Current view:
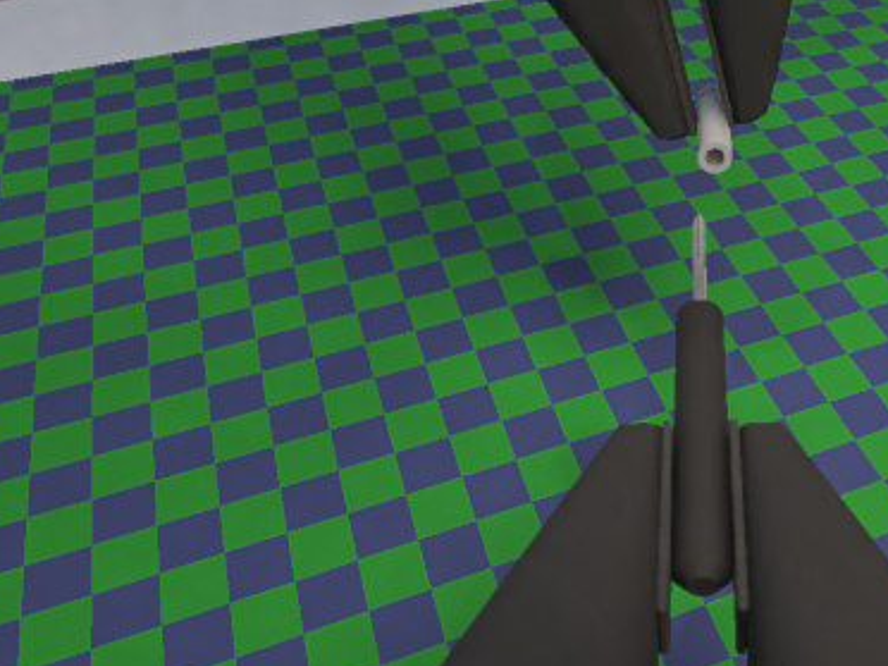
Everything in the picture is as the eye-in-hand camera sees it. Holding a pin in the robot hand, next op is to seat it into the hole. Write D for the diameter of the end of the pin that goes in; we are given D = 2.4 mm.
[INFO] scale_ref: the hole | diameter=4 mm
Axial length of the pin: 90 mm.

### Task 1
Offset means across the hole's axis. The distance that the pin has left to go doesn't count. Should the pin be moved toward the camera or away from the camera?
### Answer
toward the camera
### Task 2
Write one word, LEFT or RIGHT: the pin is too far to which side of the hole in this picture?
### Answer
LEFT
